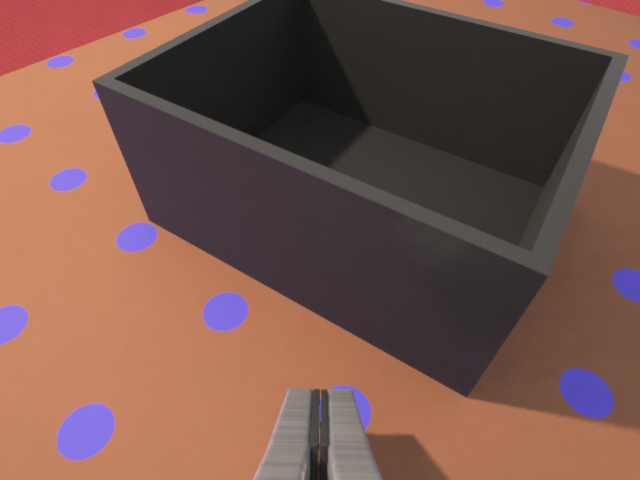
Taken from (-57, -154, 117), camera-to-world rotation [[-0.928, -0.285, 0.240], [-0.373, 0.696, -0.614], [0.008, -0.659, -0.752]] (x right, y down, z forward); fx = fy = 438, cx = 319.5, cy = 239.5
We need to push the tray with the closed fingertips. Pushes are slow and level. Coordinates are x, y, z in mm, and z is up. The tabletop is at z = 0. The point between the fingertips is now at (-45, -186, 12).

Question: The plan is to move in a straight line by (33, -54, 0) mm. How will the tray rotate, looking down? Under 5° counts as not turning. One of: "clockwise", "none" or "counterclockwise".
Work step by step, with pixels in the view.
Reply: The push goes from (319, 426) to (288, 227).
In the view, it goes mostly up.
The center of mass is at (363, 161). Projected to the push's height, it's at (361, 180).
The push's line passes left of the center of mass.
Pushing up, left of the center of mass, turns it clockwise.
Answer: clockwise
